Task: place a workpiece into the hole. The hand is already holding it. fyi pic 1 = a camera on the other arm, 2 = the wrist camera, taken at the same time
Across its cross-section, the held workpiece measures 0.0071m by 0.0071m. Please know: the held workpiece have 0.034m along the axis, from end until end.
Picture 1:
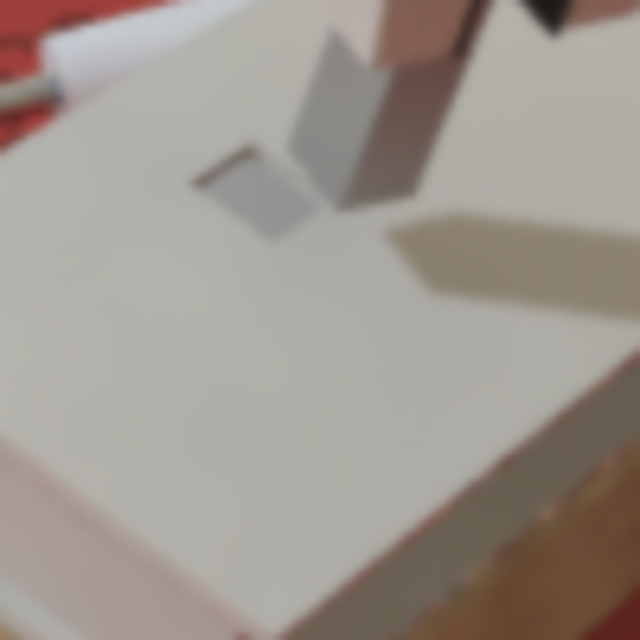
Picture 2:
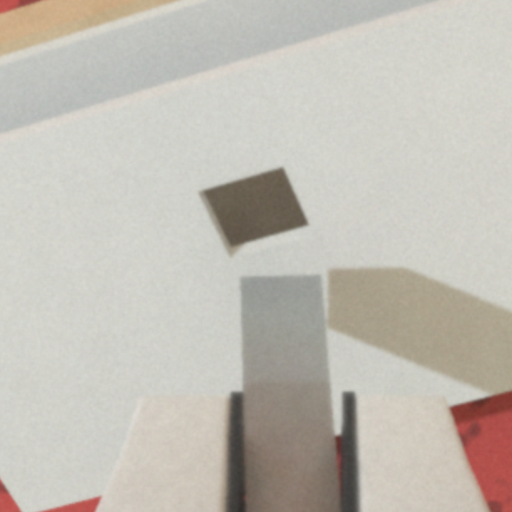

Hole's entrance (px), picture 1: (263, 191)
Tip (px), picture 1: (349, 176)
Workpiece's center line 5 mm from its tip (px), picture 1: (369, 123)
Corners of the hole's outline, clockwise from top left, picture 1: (188, 183), (253, 141), (337, 199), (273, 243)
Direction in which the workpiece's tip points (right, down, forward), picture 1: [-0.31, 0.68, 0.66]
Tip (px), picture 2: (280, 304)
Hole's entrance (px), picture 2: (256, 213)
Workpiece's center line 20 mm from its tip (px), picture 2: (289, 471)
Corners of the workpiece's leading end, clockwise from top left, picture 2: (240, 275), (321, 273), (320, 333), (241, 335)
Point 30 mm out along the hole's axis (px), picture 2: (249, 456)
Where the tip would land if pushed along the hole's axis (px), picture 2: (281, 262)
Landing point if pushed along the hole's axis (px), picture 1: (328, 235)
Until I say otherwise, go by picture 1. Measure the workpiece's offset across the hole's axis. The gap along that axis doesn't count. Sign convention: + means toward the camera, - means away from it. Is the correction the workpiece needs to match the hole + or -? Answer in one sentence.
The correction is -.
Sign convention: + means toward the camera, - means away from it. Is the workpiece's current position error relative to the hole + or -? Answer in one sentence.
The error is +.
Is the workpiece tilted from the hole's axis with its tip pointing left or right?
Left
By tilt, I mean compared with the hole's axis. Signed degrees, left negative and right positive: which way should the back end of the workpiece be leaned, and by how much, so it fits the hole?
-2°
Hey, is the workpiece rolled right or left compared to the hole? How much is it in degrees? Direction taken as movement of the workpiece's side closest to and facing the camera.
Left, 20°
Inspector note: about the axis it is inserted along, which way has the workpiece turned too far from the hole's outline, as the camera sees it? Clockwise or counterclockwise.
clockwise
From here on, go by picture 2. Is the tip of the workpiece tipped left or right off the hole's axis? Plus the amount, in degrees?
Left, 2°
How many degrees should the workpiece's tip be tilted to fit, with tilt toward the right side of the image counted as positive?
2°
